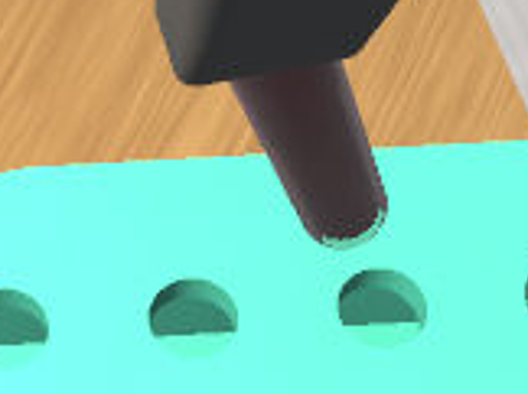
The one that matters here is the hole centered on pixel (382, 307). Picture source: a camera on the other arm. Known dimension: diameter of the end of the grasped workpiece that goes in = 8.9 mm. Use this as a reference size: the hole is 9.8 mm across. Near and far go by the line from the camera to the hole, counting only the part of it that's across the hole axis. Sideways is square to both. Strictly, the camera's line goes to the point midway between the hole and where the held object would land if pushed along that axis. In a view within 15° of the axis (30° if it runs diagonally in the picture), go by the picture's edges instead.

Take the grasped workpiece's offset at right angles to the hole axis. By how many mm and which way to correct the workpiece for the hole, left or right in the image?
6.8 mm right
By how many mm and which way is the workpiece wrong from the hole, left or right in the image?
6.8 mm left
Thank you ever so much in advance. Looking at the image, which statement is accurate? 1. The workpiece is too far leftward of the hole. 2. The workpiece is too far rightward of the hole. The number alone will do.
1
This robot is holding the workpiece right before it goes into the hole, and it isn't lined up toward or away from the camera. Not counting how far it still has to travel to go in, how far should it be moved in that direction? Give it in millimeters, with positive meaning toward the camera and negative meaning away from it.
+2.3 mm
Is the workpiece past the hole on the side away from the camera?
Yes
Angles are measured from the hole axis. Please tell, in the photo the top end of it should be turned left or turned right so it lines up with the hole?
right
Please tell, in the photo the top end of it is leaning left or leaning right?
left
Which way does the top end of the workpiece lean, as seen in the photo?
Left
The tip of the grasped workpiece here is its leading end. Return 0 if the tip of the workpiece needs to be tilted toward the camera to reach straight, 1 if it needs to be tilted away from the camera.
0
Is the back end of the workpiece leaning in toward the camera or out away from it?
toward
